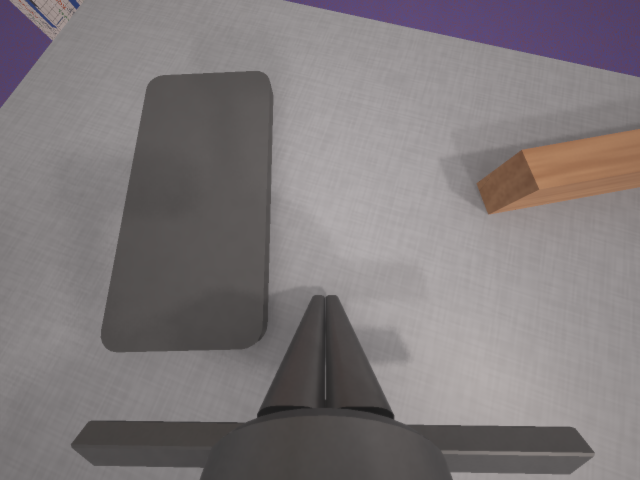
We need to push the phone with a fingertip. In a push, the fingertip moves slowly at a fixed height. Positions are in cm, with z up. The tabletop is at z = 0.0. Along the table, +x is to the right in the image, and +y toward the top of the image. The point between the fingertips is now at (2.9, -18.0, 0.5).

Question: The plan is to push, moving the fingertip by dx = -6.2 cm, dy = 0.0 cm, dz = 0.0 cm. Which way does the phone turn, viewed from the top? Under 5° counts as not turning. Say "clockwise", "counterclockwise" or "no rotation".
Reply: clockwise

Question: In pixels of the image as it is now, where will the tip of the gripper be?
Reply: (197, 305)

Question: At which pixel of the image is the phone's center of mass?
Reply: (201, 194)
